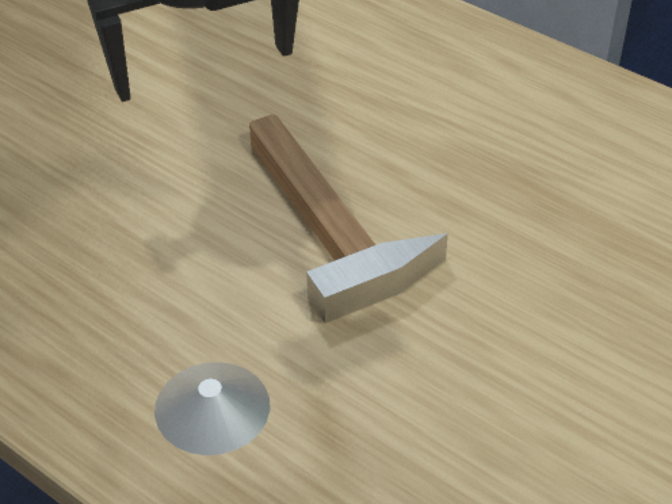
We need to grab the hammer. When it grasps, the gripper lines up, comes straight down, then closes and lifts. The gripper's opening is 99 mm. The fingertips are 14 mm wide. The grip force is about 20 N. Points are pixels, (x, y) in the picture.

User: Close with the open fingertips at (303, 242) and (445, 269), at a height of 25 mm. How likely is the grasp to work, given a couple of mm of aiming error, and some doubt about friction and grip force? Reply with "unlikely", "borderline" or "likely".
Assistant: borderline
